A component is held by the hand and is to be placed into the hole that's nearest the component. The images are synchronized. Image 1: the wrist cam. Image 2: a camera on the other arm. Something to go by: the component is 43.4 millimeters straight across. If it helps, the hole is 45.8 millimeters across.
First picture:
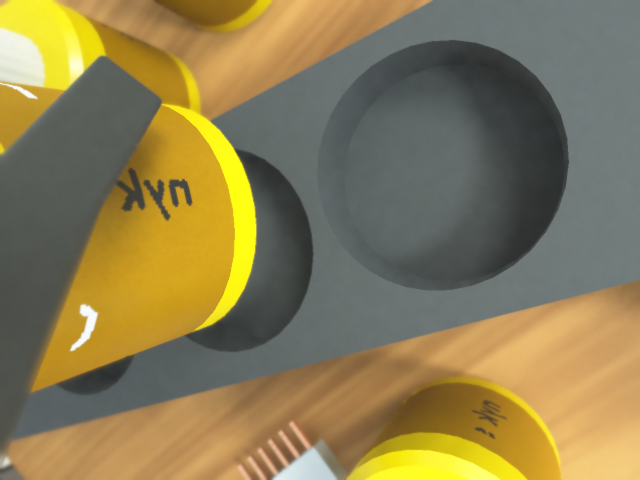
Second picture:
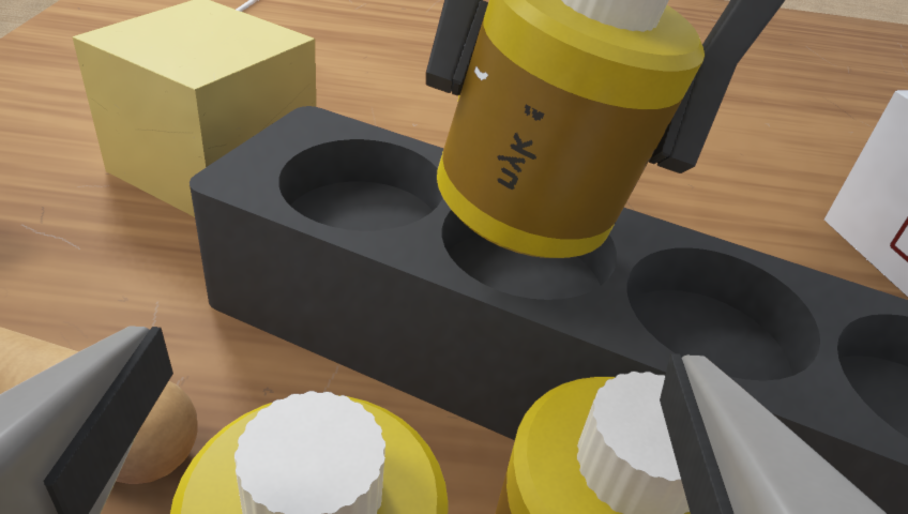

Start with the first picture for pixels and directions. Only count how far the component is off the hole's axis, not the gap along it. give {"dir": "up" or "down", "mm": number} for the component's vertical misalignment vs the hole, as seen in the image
{"dir": "up", "mm": 7}

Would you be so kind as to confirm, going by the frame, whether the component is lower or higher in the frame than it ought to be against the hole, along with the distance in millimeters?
Higher, 7 mm

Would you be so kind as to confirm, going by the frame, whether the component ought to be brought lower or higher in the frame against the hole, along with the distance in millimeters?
Lower, 7 mm

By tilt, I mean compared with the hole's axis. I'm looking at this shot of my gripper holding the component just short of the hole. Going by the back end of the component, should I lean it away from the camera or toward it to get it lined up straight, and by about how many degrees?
Toward the camera, 8°

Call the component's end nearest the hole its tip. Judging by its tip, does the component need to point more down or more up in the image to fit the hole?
down

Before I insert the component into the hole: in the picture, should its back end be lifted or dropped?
Lifted
